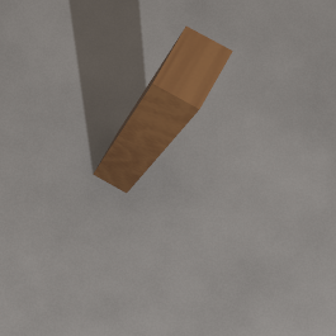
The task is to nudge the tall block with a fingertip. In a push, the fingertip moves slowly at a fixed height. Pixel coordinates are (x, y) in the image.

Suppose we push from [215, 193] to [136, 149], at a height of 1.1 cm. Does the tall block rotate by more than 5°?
Yes
